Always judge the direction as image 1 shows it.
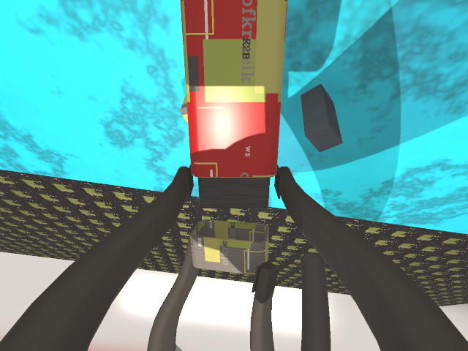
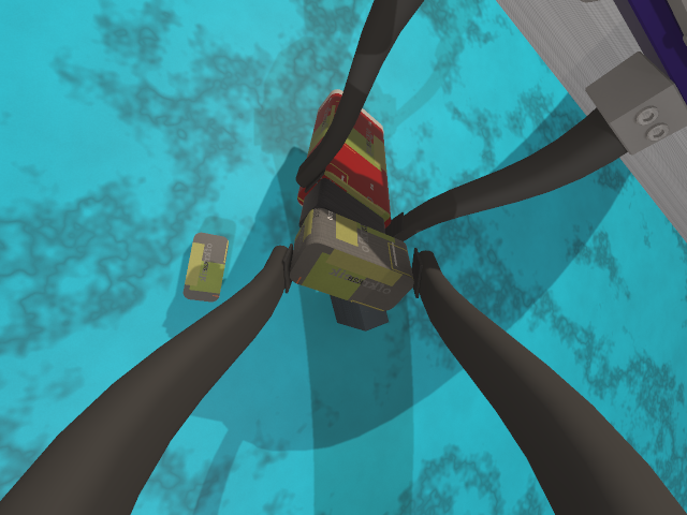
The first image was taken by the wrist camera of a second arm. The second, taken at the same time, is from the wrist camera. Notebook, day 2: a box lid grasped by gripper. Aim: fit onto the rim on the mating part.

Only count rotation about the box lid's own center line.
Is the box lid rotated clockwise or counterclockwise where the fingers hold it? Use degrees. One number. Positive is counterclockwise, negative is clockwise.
+27
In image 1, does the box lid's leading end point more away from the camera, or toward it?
Toward
